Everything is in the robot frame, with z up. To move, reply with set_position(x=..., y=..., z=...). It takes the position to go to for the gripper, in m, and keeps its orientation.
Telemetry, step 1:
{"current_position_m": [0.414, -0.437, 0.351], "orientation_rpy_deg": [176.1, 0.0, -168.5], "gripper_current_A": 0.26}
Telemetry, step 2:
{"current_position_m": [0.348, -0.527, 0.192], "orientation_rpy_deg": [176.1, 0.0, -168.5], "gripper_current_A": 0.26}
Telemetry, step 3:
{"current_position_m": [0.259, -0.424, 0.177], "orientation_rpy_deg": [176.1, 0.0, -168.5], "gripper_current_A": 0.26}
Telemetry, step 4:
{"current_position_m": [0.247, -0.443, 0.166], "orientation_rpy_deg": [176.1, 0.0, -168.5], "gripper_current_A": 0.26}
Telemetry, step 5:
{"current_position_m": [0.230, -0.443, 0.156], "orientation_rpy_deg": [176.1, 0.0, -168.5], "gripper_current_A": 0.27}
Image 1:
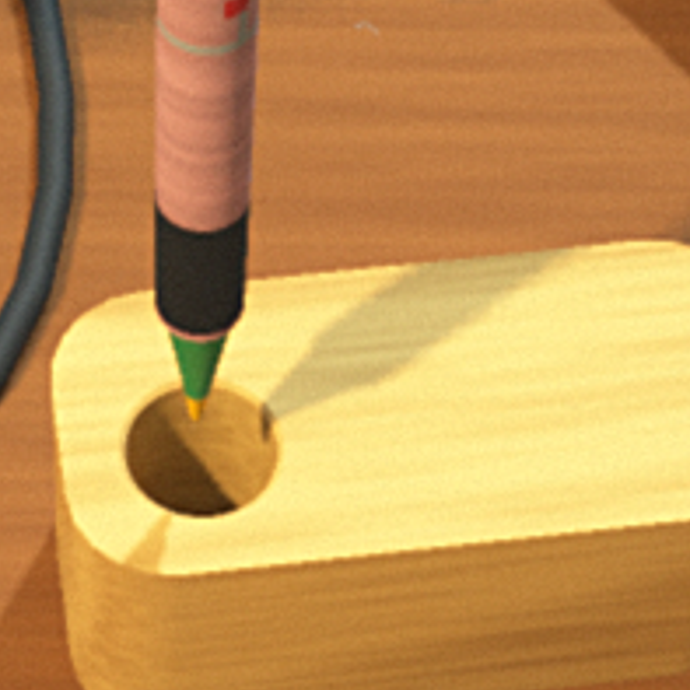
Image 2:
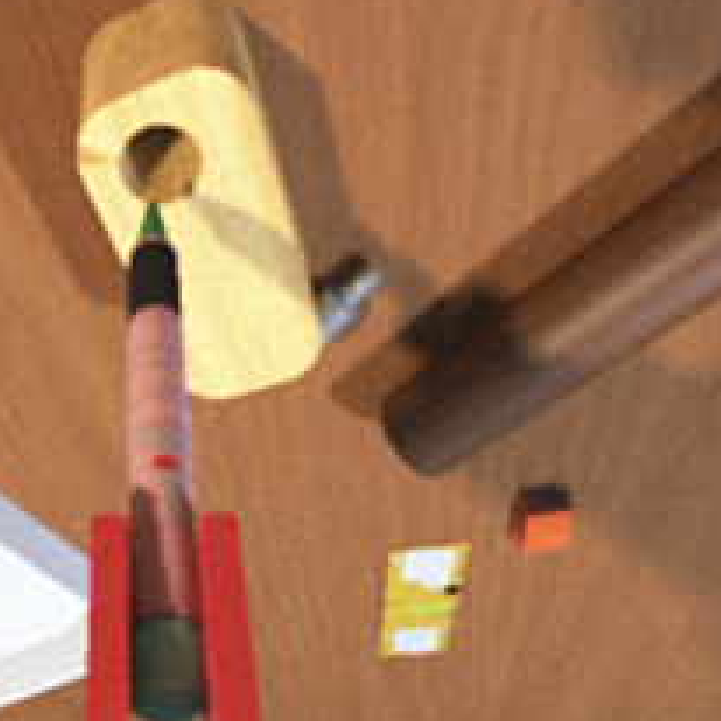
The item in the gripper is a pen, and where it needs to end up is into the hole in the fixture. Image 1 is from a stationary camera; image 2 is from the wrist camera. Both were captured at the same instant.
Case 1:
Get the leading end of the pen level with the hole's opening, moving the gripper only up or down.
set_position(x=0.230, y=-0.443, z=0.147)

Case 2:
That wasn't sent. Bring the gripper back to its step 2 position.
set_position(x=0.348, y=-0.527, z=0.192)

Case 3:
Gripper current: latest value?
0.27 A
